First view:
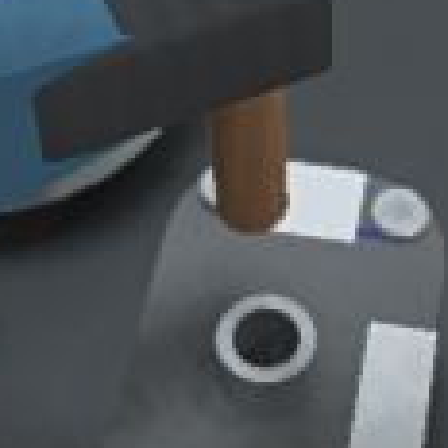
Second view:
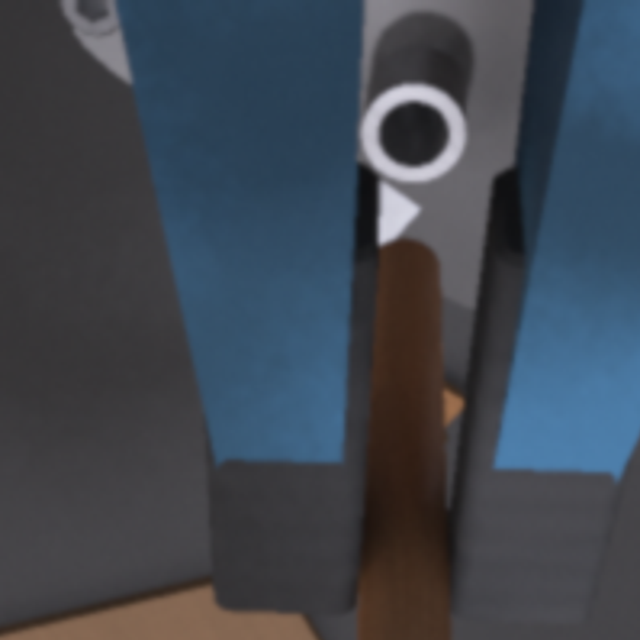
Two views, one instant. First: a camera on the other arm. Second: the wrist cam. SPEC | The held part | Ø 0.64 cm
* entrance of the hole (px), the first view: (266, 337)
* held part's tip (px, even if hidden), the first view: (252, 208)
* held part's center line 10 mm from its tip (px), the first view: (247, 131)
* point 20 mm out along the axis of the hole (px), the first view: (261, 213)
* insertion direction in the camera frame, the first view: [0.04, 0.74, 0.68]
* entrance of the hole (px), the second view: (413, 134)
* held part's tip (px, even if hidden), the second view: (402, 267)
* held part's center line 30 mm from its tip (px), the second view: (403, 524)
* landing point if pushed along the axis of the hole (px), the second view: (414, 126)
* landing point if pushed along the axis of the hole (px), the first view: (257, 340)

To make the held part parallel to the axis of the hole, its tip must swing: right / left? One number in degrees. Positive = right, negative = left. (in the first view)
-1

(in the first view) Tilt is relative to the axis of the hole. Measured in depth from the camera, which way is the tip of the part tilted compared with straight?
Toward the camera

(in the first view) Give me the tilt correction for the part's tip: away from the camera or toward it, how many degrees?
Away from the camera, 3°

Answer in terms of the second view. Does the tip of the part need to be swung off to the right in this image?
Yes.

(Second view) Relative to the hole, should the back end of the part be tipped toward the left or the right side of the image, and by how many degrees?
Toward the left side, 3 degrees

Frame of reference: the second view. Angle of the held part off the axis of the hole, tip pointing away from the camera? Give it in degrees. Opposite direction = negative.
0

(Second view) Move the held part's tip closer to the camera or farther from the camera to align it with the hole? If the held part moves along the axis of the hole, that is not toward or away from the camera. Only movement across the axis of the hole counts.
farther

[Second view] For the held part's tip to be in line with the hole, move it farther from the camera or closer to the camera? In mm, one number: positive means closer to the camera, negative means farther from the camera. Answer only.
-0.8
